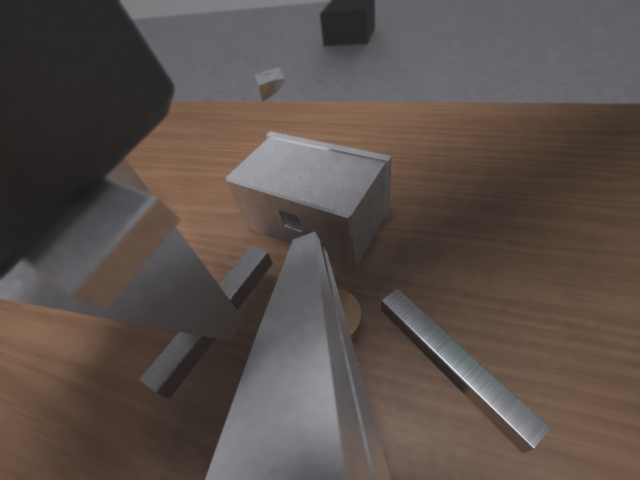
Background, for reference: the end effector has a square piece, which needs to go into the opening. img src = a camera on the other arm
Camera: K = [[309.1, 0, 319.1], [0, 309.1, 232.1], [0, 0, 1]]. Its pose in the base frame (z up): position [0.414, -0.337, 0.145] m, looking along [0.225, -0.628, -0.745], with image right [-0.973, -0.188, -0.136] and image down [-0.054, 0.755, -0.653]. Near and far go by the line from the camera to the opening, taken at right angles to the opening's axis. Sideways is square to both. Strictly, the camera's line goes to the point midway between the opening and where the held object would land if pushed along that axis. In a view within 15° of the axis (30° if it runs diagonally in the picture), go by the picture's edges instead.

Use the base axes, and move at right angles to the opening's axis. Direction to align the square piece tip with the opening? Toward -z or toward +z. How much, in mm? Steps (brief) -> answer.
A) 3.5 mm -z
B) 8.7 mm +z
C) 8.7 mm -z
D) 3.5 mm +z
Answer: Move to the right ≈ 0.7 mm, along [-0.77, 0.26, -0.58]
Move further from the camera ≈ -4.8 mm, along [0.55, -0.19, -0.81]
z: 0.7 × -0.58 + -4.8 × -0.81 = 3.5 mm
Answer: D
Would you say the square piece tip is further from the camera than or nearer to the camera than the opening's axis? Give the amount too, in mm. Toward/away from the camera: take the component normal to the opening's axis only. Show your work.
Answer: Leading end at (262, 254), opening at (290, 221)
Gap along the axis ≈ 23.4 mm
Pushed straight in, it lands at (287, 223)
Its miss has a component of 4.3 px further from the camera
Scale that way ≈ 0.9 px/mm
Offset = 4.3 / 0.9 = 4.8 mm
Answer: Further, 4.8 mm
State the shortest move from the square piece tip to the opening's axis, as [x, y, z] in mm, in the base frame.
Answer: [-3.2, 1.1, 3.5]
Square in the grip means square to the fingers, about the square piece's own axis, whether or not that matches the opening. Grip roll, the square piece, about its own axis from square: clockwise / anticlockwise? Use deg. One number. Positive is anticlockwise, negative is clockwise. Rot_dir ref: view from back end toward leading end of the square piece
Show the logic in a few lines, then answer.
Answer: Across its leading end, its midline runs from (254, 251) to (270, 258)
Square in the fingers, that would run from (254, 251) to (270, 258)
So it's rolled about 0°
Answer: 0
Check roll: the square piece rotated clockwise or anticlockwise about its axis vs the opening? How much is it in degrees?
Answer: 0°
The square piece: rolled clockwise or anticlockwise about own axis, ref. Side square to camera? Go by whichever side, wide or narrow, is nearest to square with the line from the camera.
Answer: Anticlockwise
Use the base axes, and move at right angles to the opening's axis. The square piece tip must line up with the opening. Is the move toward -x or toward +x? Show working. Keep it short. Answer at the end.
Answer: Move to the right ≈ 0.7 mm, along [-0.77, 0.26, -0.58]
Move further from the camera ≈ -4.8 mm, along [0.55, -0.19, -0.81]
x: 0.7 × -0.77 + -4.8 × 0.55 = -3.2 mm
Answer: -x
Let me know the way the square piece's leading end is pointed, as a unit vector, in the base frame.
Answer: [-0.32, -0.95, 0.00]
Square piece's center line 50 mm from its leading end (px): (194, 339)
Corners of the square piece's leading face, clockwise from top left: (251, 245), (267, 251), (273, 264), (257, 257)
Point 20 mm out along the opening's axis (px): (269, 247)
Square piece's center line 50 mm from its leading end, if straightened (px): (194, 339)
